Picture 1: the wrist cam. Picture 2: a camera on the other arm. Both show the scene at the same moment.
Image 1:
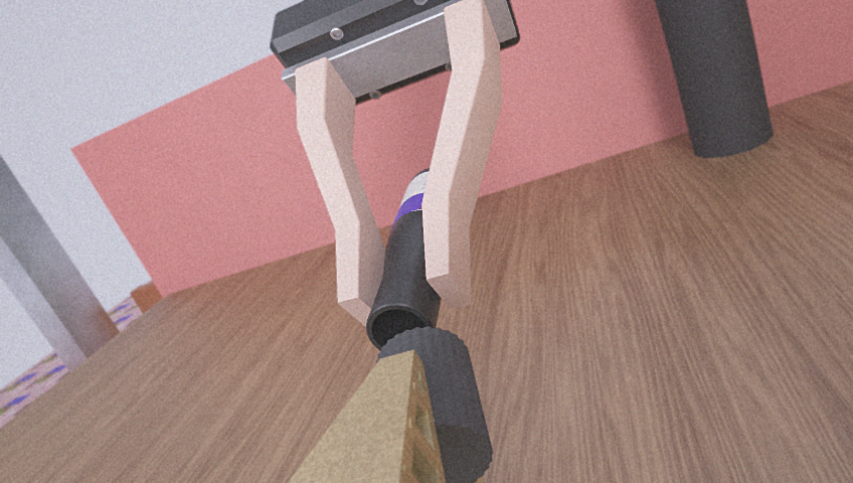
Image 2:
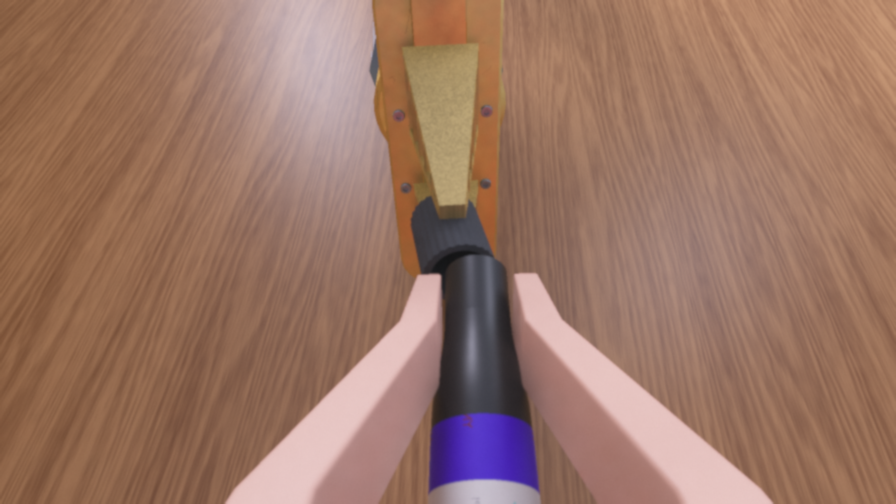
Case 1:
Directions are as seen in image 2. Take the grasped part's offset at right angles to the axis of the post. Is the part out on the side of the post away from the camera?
Yes
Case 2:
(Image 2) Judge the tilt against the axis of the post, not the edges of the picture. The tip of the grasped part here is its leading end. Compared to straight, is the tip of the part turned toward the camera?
Yes
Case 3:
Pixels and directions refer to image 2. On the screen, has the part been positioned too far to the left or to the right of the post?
It has been positioned too far to the left.
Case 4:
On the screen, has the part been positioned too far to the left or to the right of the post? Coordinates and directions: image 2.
It has been positioned too far to the left.
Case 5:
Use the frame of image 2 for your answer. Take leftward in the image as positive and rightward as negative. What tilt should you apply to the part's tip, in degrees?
11°
